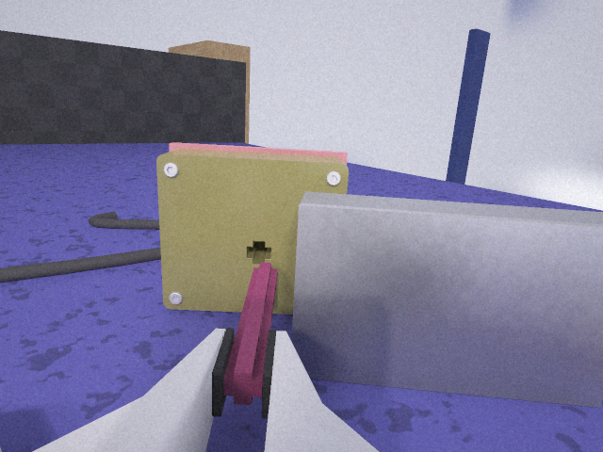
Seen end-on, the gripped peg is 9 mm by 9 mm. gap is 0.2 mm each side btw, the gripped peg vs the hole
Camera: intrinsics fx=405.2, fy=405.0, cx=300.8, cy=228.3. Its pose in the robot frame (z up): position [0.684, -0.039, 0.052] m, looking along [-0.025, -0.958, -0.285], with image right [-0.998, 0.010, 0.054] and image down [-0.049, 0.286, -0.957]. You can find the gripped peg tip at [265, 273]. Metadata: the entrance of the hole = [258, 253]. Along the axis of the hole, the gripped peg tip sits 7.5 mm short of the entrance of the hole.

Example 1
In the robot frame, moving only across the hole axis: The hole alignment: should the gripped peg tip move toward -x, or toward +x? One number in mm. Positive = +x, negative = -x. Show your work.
Move to the right ≈ -4.2 mm, along [-0.98, 0.00, -0.18]
Move away from the viewer ≈ -4.5 mm, along [0.18, 0.00, -0.98]
x: -4.2 × -0.98 + -4.5 × 0.18 = 3.3 mm
=> 3.3

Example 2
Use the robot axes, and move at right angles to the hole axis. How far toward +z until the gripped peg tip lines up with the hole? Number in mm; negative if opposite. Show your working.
Move to the right ≈ -4.2 mm, along [-0.98, 0.00, -0.18]
Move away from the viewer ≈ -4.5 mm, along [0.18, 0.00, -0.98]
z: -4.2 × -0.18 + -4.5 × -0.98 = 5.2 mm
=> 5.2

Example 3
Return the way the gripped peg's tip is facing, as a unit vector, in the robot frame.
[-0.01, -1.00, 0.04]

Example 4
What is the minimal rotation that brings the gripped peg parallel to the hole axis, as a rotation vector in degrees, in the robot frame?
[2, 0, 1]

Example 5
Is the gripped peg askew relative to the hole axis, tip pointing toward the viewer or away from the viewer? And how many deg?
2 degrees toward

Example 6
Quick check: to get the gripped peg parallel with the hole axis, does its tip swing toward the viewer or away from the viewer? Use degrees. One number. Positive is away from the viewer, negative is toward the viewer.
2

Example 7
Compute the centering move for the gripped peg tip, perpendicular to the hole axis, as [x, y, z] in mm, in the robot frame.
[3.3, 0.0, 5.2]

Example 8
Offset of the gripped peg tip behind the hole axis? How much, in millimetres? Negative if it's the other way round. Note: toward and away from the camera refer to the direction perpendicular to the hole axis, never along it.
4.5

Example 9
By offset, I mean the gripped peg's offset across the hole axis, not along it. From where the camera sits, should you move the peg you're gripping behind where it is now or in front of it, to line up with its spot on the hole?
In front

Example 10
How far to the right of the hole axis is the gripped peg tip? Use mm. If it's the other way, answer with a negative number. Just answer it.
4.2

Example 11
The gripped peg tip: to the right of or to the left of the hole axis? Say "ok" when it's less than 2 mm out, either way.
Right
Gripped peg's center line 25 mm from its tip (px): [258, 306]
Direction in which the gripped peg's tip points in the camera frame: [0.00, -0.33, 0.95]
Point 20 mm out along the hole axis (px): [253, 273]
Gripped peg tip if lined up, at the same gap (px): [257, 260]
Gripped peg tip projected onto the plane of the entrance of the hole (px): [266, 265]
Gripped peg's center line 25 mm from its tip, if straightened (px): [259, 303]
